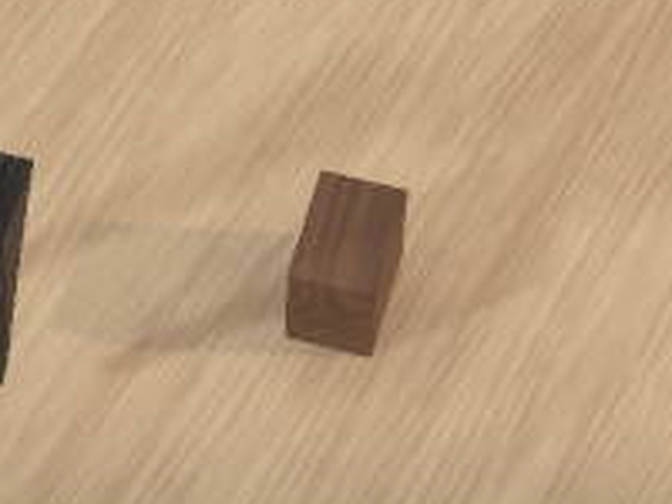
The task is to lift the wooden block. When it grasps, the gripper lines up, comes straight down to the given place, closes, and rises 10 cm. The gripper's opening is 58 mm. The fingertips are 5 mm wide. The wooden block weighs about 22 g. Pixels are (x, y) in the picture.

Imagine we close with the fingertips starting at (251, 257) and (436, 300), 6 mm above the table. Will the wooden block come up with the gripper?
Yes
